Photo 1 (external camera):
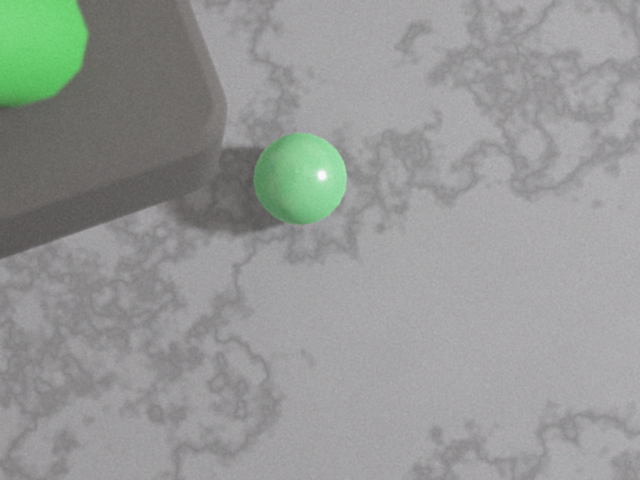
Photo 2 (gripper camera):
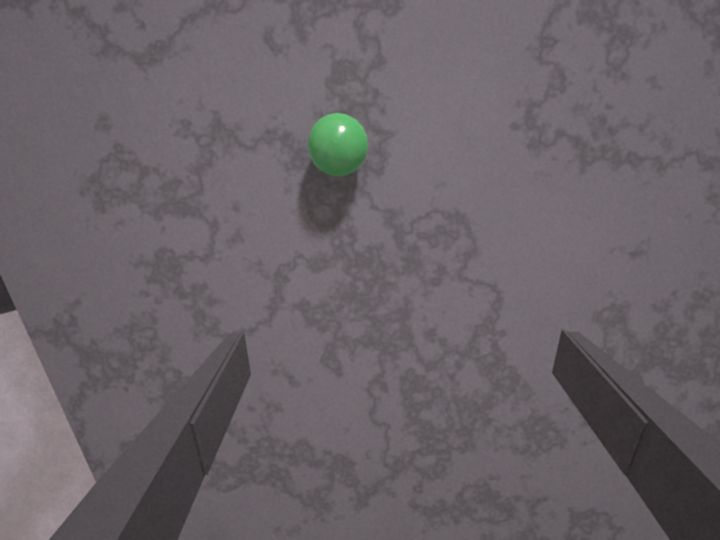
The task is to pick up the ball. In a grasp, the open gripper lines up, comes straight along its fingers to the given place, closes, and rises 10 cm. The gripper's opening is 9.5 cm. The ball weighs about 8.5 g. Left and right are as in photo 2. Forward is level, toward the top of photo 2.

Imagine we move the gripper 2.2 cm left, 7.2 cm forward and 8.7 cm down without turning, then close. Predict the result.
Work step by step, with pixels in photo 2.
Open fingertips: [253, 157] and [437, 154]
Their height above the table: 1.3 cm
Way in: clear.
The fingers overlap it by 1.6 cm from their tips.
Width at the pads: 2.9 cm
Once gripped, the pads press on it head-on.
Weight: about 8.5 g
Center of mass: [338, 145]
The pads can hold that.
Answer: It's held firmly, and lifts cleanly.

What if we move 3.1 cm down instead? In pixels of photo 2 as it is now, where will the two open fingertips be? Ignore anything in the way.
[272, 323] and [516, 321]
